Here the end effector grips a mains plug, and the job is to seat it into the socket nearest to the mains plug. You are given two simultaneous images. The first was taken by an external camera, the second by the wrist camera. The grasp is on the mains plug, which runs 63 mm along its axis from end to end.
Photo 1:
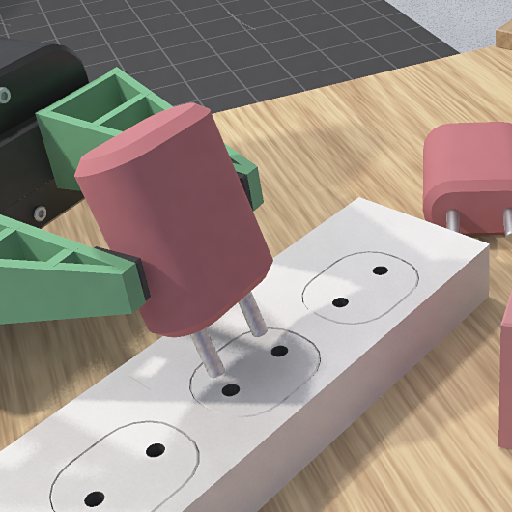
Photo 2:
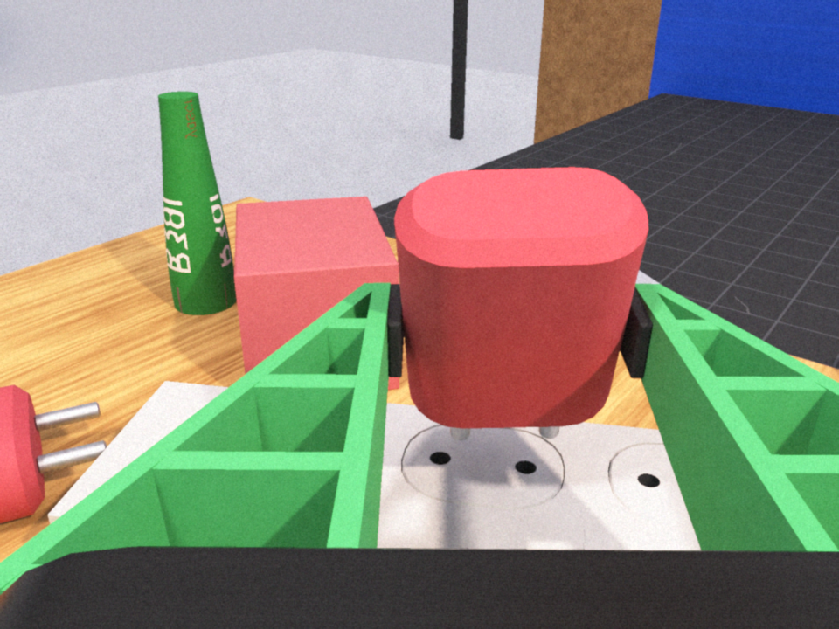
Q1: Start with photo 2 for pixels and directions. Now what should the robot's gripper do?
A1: Swing the mains plug's top 21 degrees farther from the camera, pivoting on its tip. Roll it 9 degrees clockwise, as seen from its top. Move the mains plug 4 mm left. Then push it straight in.
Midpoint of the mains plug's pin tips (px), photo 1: (239, 353)
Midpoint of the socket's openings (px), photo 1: (255, 370)
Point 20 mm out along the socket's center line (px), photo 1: (246, 311)
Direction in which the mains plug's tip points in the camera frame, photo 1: [0.35, 0.88, 0.32]
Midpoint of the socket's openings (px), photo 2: (482, 462)
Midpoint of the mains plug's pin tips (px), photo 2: (504, 432)
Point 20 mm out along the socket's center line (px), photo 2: (486, 386)
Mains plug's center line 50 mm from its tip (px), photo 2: (516, 265)
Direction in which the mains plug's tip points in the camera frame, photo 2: [0.04, 0.68, 0.74]
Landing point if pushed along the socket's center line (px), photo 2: (502, 465)
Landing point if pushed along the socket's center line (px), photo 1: (244, 379)
